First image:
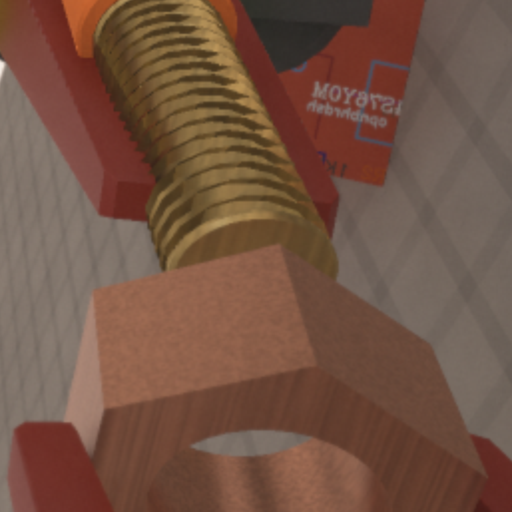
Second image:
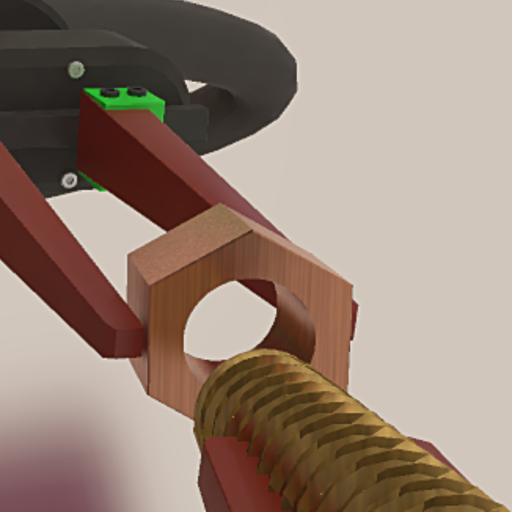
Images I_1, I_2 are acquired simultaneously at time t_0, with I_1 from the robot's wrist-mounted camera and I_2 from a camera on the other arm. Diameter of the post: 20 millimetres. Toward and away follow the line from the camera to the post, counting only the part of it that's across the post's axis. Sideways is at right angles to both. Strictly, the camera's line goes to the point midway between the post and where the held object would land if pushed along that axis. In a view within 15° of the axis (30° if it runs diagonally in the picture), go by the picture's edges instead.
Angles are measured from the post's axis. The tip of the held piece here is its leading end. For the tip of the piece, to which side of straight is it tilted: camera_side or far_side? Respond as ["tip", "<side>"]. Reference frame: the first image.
["tip", "far_side"]
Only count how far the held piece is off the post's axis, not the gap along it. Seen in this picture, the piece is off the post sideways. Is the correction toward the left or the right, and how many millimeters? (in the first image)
Toward the right, 5 mm
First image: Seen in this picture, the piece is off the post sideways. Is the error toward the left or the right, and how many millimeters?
Toward the left, 5 mm
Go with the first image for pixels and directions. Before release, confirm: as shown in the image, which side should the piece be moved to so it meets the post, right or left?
Right
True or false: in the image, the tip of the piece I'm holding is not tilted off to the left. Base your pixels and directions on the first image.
True
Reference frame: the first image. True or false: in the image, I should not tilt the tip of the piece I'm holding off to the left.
False
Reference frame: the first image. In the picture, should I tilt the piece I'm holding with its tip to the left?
Yes
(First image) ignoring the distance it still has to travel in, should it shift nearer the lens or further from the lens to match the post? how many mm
further from the lens, 6 mm
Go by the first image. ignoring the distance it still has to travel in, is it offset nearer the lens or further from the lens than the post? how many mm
nearer the lens, 6 mm
